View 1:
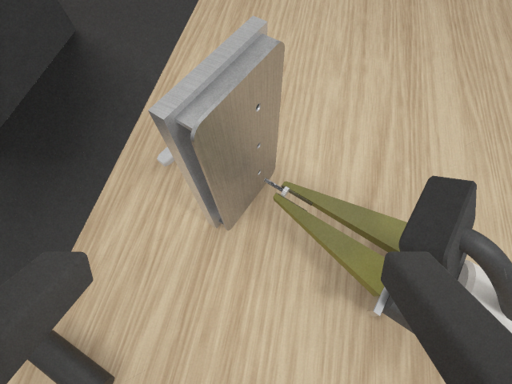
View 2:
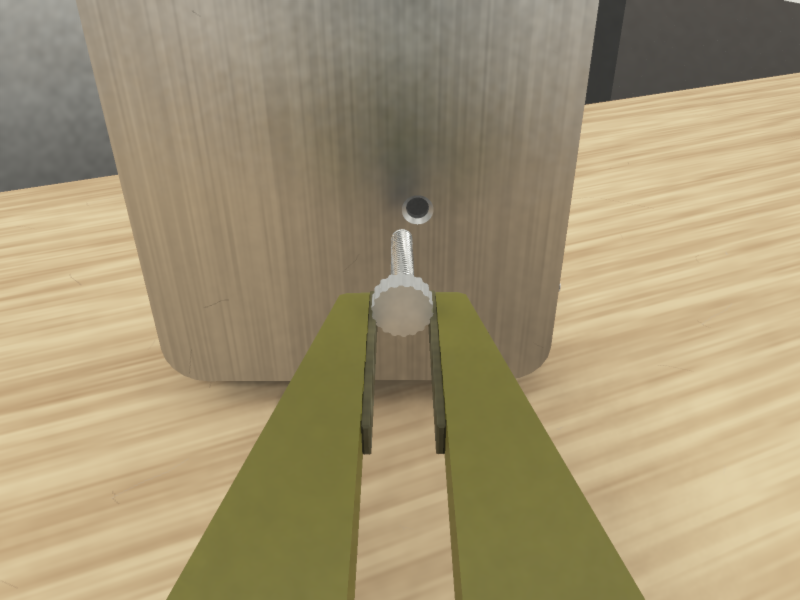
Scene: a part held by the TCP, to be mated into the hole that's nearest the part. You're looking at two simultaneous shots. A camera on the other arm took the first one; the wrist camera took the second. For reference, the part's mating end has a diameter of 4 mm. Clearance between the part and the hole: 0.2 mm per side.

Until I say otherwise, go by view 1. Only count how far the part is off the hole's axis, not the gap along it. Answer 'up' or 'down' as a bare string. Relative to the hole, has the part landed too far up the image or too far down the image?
down
